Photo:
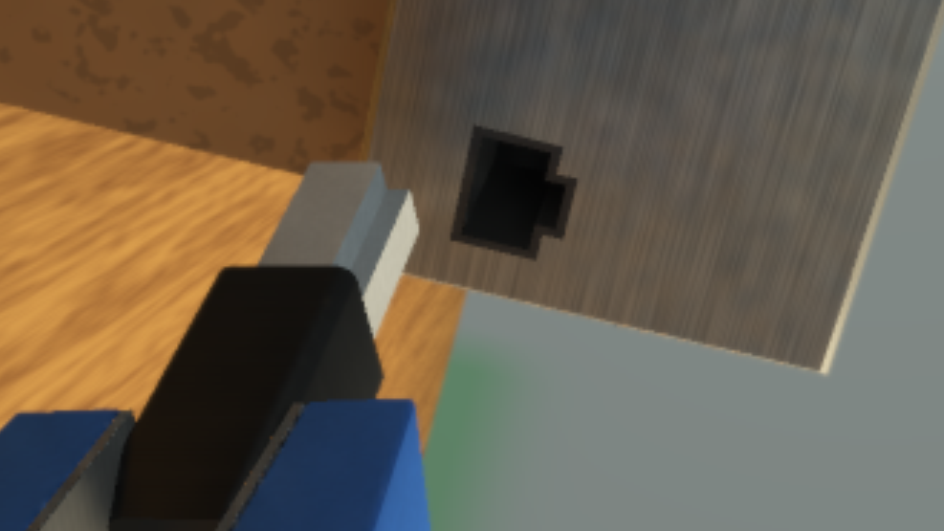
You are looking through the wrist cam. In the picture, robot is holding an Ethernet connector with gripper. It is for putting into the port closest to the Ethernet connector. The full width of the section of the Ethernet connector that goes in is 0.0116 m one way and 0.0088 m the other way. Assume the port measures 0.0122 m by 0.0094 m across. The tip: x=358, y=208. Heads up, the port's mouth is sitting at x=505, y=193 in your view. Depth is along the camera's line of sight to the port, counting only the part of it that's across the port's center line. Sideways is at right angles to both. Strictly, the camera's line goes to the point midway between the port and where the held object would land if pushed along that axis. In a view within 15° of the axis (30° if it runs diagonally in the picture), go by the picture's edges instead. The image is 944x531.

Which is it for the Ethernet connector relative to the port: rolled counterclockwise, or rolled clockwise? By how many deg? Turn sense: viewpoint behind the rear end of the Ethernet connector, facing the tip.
Counterclockwise, 17.6°
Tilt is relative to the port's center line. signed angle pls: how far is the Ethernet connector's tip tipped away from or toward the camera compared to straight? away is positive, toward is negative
-8.7°
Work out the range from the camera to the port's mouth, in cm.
17.0 cm
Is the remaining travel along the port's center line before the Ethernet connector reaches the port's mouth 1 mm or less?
No
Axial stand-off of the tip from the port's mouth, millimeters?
10.6 mm
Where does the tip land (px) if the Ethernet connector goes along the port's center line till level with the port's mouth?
x=391, y=151
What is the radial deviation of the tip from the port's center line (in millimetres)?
12.3 mm
